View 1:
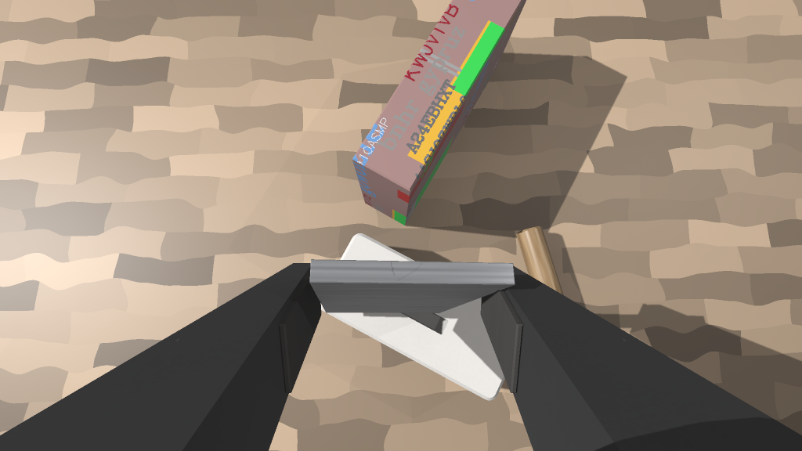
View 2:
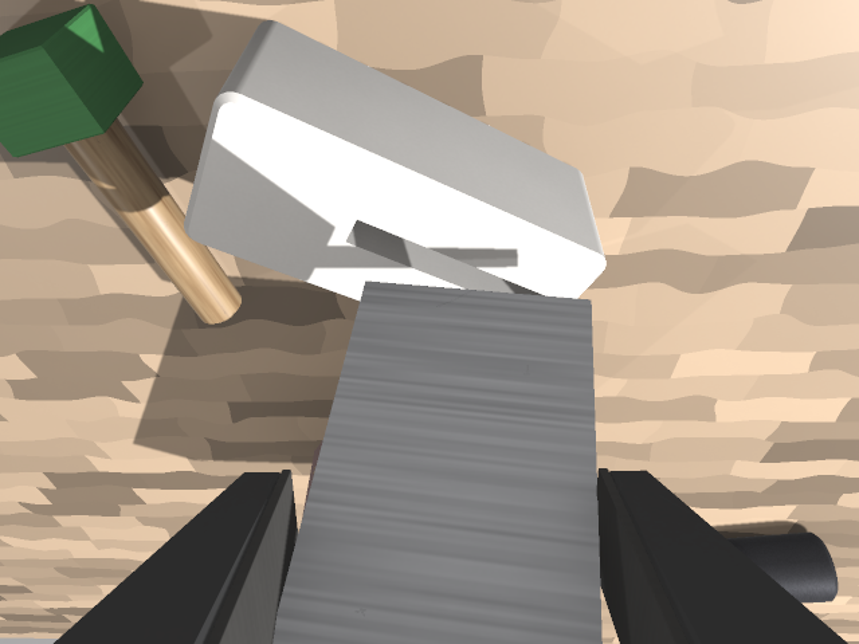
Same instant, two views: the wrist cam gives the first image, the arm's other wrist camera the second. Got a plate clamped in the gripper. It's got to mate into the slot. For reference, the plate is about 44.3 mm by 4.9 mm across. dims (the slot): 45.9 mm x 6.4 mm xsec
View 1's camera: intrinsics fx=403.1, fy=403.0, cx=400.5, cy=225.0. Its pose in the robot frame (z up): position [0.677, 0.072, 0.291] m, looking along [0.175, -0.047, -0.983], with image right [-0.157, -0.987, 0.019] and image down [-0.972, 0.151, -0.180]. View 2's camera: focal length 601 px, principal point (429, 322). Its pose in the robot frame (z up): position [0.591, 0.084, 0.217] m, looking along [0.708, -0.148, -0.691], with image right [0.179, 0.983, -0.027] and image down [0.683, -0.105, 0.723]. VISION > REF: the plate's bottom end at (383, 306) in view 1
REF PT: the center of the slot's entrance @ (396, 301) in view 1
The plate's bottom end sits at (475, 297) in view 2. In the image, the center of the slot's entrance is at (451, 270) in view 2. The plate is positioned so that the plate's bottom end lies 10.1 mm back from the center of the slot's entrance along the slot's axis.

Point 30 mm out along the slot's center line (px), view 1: (396, 302)
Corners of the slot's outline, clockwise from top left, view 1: (351, 269), (448, 320), (441, 335), (344, 282)
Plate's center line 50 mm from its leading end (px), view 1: (400, 288)
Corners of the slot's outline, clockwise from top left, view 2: (356, 219), (549, 297), (533, 315), (345, 241)
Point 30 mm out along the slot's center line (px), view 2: (451, 381)
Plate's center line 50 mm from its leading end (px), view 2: (445, 553)
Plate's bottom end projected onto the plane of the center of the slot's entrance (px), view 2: (474, 264)
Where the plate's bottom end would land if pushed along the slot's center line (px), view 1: (384, 306)

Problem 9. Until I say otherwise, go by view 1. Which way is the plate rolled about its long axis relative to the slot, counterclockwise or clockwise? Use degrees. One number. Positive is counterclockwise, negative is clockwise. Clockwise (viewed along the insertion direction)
+28

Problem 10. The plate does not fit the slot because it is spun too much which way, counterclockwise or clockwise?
counterclockwise

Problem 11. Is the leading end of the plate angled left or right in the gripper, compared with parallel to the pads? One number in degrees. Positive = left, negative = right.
+8

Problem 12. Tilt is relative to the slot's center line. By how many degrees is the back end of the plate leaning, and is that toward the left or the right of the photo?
6°, toward the right.

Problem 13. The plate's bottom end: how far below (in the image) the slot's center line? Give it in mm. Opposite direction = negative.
+1.9

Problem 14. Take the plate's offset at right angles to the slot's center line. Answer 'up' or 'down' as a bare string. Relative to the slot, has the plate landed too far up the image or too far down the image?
down

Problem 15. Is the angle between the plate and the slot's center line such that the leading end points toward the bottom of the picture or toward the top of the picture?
Down

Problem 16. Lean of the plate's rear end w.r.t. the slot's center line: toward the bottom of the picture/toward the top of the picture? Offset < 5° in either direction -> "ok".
Up
